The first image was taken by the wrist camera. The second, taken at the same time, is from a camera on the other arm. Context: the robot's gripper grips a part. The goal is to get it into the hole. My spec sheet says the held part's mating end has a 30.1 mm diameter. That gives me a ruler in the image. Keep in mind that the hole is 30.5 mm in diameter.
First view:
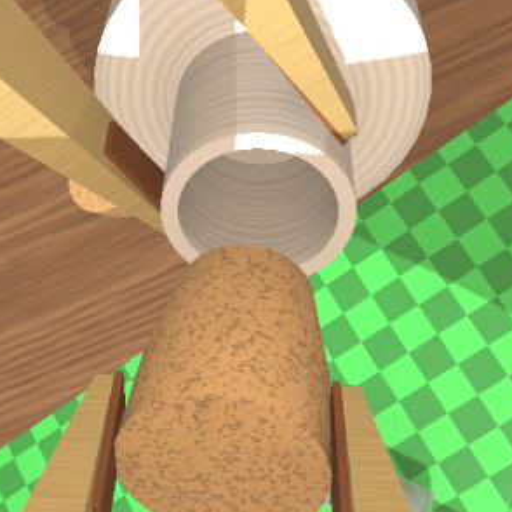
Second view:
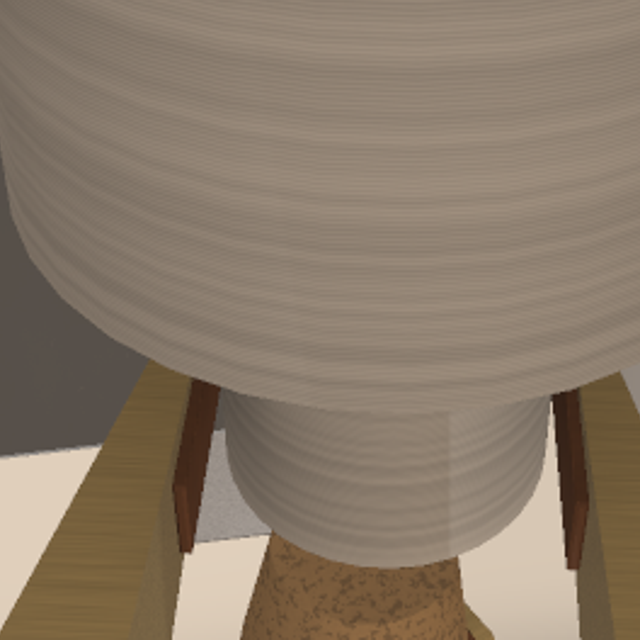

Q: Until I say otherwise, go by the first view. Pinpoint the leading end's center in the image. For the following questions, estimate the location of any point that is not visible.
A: (246, 295)

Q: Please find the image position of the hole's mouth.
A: (257, 214)

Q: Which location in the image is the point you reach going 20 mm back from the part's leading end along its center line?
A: (233, 381)

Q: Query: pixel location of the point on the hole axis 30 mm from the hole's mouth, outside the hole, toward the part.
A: (255, 327)

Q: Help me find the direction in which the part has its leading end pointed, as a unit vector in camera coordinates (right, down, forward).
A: [0.14, -0.61, 0.78]

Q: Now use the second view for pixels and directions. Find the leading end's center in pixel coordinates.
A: (364, 544)

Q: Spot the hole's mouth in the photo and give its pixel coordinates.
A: (385, 433)

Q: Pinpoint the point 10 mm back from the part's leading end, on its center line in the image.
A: (359, 599)

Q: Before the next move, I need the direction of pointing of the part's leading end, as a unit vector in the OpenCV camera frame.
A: [0.06, -0.87, -0.49]

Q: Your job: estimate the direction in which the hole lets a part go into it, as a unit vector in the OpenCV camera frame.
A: [0.00, -0.85, -0.53]

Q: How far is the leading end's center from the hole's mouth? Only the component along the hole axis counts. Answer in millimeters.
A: 20.4 mm

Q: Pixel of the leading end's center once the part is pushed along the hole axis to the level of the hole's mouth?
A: (364, 428)

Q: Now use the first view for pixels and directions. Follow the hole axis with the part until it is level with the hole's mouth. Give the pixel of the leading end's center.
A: (249, 221)

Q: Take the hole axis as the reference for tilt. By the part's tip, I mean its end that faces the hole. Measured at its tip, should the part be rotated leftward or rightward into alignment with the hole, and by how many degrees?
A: Leftward, 4.4°

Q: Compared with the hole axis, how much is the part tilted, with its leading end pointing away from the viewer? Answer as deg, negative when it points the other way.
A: +0.3

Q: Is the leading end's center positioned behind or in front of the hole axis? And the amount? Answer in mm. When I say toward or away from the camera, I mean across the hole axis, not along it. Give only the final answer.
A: behind, 1.9 mm

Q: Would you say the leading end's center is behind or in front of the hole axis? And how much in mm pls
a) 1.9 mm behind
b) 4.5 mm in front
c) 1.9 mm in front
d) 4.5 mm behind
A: a
